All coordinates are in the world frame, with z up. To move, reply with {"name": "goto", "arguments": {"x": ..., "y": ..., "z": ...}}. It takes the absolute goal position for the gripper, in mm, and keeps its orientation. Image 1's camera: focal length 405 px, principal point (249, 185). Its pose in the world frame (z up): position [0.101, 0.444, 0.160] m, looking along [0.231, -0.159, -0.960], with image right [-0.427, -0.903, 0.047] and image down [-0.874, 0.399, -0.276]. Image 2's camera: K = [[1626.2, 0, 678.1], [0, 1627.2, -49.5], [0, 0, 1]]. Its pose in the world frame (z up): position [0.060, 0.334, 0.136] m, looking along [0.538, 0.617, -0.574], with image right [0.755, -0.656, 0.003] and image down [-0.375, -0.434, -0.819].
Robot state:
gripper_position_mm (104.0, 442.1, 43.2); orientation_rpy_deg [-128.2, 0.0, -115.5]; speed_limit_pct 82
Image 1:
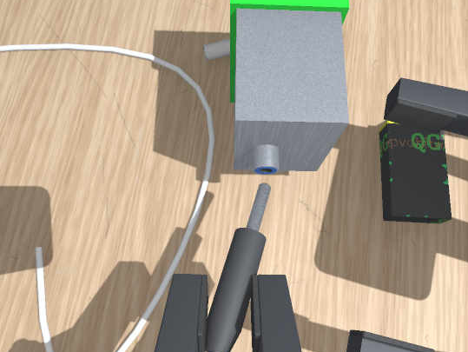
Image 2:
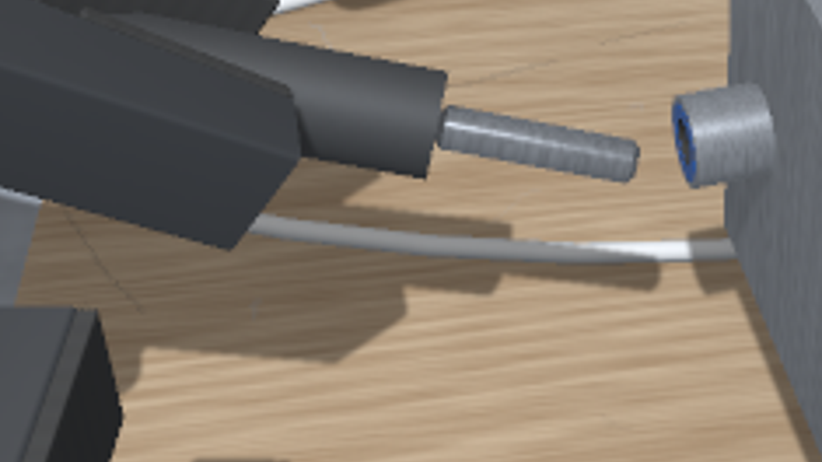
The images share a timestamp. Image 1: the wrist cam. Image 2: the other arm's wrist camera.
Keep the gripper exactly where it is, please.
{"name": "goto", "arguments": {"x": 104.0, "y": 442.1, "z": 43.2}}
